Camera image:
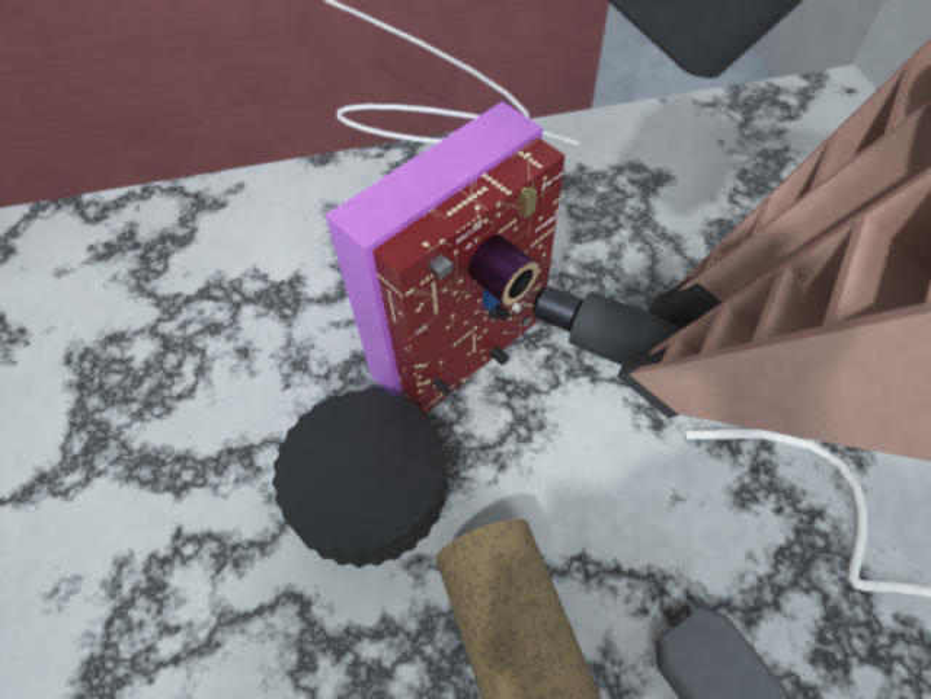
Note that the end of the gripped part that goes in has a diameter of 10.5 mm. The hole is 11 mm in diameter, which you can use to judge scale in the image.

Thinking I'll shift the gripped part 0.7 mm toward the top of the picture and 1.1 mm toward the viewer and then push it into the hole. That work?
No. Swing the gripped part's tail end 16 degrees toward the bottom of the picture and 8 degrees toward the viewer, pivoting on its tip. Then make that move, and slide it straight in.
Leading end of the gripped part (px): (537, 300)
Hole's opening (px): (520, 283)
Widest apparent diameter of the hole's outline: 36 px
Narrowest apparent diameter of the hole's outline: 14 px
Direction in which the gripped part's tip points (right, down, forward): [-0.87, -0.39, 0.29]
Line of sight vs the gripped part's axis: 77 degrees
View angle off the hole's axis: 66 degrees
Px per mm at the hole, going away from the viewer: 1.3
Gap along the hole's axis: 7.2 mm
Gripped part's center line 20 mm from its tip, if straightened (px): (588, 339)
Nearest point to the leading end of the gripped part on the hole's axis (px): (538, 297)
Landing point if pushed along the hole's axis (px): (520, 286)
